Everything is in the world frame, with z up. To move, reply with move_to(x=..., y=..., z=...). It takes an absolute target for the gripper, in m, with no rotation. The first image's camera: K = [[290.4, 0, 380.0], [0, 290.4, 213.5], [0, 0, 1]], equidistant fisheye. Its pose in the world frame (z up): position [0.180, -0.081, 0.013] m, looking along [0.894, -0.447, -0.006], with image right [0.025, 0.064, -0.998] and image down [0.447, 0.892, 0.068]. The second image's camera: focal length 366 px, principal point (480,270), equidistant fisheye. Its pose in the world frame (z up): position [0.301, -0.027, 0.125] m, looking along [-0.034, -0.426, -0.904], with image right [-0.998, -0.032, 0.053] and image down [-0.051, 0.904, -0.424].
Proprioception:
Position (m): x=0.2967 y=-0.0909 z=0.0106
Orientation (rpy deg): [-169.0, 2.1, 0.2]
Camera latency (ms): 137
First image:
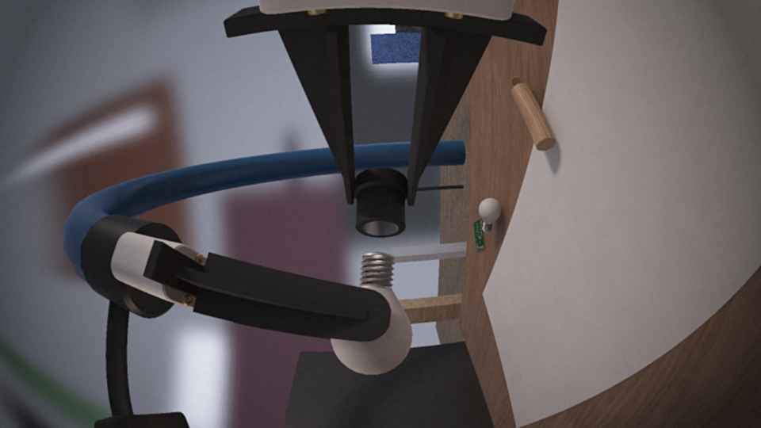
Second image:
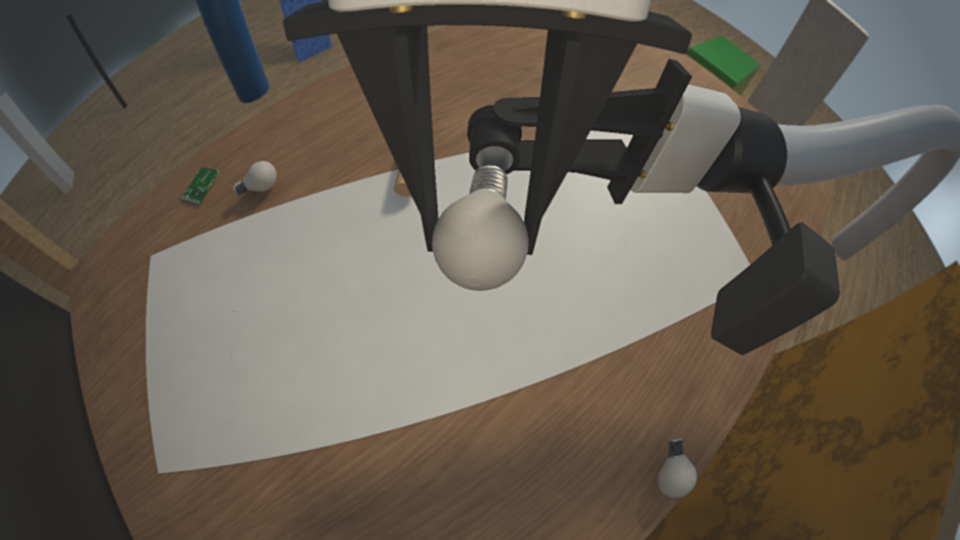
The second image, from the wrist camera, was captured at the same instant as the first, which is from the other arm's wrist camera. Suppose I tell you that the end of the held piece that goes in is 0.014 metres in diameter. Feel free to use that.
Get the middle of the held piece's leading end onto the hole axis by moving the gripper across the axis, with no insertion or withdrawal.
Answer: move_to(x=0.2951, y=-0.0908, z=0.0098)
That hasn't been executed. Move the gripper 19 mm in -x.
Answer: move_to(x=0.2777, y=-0.0909, z=0.0106)
